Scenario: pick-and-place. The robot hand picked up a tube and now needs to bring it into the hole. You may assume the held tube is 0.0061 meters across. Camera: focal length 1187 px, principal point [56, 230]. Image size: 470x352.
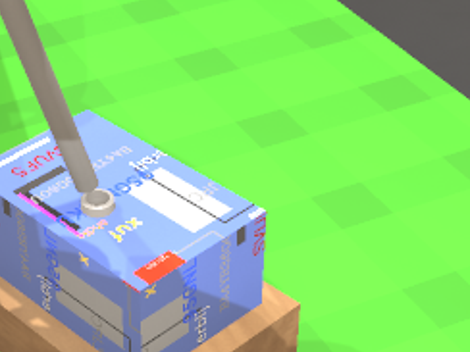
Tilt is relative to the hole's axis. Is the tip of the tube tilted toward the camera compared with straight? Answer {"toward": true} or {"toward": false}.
{"toward": false}
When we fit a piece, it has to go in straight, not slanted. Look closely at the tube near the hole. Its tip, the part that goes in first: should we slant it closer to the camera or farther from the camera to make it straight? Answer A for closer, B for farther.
A
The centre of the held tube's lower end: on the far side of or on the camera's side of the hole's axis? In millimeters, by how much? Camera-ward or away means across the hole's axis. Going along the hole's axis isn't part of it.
far side, 1.4 mm
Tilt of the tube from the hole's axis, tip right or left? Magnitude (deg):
right, 14 degrees
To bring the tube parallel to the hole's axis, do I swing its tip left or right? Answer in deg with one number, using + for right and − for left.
-14
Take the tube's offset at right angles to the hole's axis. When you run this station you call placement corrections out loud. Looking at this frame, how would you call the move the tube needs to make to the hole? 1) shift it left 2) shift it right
2
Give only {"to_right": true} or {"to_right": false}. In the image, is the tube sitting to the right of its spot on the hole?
{"to_right": false}
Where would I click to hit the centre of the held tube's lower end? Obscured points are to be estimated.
[87, 184]
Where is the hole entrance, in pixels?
[97, 197]
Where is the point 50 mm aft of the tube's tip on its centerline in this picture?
[24, 36]
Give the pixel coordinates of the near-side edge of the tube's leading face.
[88, 193]
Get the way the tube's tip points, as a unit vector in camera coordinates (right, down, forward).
[0.30, 0.64, 0.71]
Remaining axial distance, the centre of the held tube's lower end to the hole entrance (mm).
3.4 mm
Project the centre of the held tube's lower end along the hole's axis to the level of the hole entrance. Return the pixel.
[87, 195]
